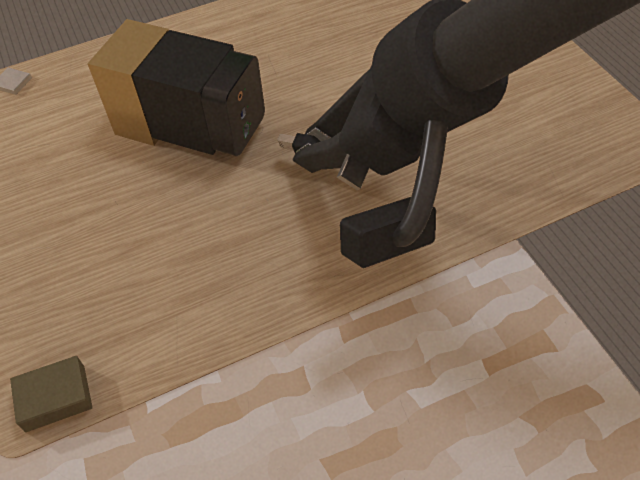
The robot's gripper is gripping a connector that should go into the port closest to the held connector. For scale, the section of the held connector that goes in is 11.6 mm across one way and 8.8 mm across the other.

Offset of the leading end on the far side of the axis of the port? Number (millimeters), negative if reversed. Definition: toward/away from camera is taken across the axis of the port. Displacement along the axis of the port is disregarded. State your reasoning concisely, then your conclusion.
Leading end at [280, 140], port at [246, 130]
Gap along the axis ≈ 30.8 mm
Pushed straight in, it lands at [247, 131]
Its miss has a component of 1.4 px away from the camera
Scale that way ≈ 0.46 px/mm
Offset = 1.4 / 0.46 = 3.0 mm
Answer: 3.0

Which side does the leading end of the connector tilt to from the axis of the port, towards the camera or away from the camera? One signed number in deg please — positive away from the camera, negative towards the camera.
5

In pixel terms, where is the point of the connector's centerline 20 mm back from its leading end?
[301, 144]

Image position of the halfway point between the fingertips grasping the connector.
[310, 150]

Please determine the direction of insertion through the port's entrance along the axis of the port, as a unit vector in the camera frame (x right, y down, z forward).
[-0.92, -0.28, 0.26]

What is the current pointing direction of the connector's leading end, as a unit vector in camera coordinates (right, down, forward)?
[-0.91, -0.22, 0.35]

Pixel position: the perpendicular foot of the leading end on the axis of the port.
[279, 139]
